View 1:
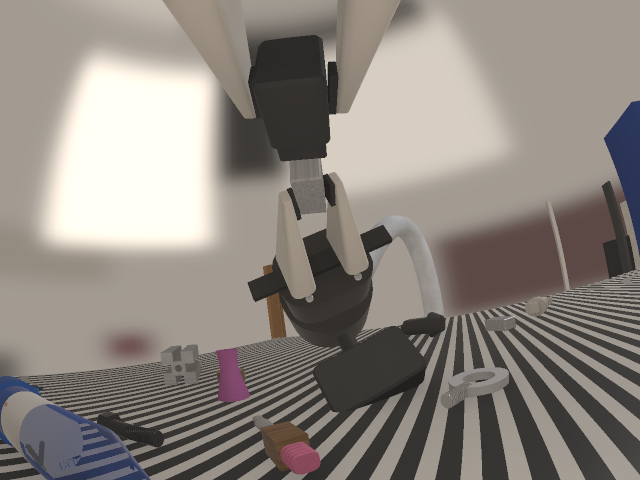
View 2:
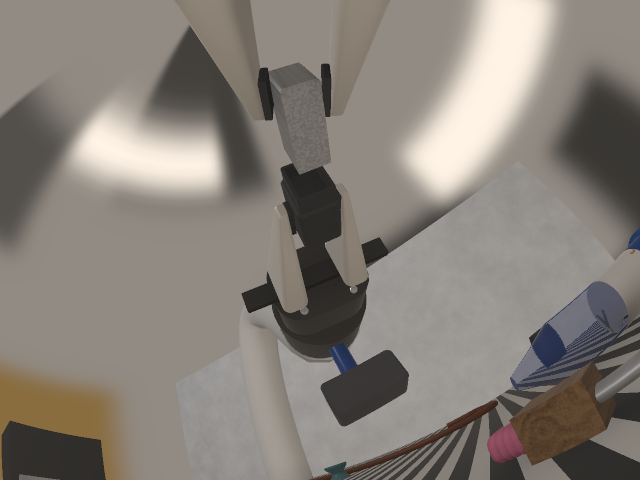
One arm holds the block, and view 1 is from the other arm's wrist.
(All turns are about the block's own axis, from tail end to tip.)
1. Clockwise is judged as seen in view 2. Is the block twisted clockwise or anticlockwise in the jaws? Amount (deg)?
anticlockwise, 20.6°
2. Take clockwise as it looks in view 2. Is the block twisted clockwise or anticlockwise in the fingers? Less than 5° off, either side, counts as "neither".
anticlockwise
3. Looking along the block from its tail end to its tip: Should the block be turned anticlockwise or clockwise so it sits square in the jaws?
clockwise
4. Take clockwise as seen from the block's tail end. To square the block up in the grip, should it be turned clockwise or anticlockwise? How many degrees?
clockwise, 20.6°
